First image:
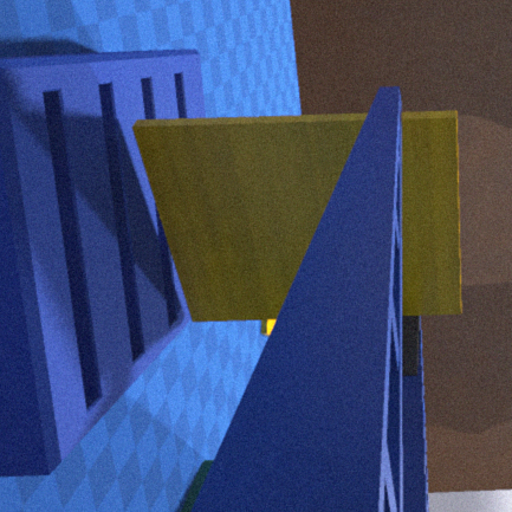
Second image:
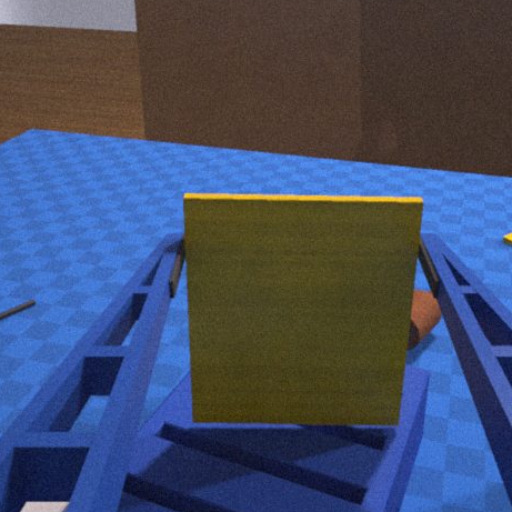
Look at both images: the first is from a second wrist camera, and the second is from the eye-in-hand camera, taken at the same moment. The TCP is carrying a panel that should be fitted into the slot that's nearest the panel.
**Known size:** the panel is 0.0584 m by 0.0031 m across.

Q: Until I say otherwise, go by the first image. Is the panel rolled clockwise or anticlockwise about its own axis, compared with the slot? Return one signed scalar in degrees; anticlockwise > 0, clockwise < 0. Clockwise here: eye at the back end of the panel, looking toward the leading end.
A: 23
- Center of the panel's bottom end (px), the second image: (295, 421)
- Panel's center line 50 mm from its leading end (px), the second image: (300, 268)

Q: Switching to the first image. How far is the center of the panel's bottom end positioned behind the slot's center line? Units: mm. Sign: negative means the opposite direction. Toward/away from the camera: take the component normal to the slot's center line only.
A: -2.7

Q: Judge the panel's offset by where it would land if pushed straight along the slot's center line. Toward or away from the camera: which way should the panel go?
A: Away from the camera
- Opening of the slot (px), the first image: (160, 203)
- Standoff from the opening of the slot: 2.5 mm
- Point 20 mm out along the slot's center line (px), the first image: (242, 200)
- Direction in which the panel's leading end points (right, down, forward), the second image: [-0.02, 0.92, 0.39]
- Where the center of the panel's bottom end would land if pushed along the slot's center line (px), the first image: (155, 230)
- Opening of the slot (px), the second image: (283, 413)
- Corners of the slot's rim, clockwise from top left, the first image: (141, 78), (150, 77), (177, 317), (169, 326)
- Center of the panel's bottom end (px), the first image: (166, 229)

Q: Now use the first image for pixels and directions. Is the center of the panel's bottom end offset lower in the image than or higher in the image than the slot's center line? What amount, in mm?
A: Lower, 6.3 mm

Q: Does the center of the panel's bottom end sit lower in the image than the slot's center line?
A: Yes
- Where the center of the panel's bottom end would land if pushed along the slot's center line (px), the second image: (295, 427)
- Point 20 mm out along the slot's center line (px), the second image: (283, 357)
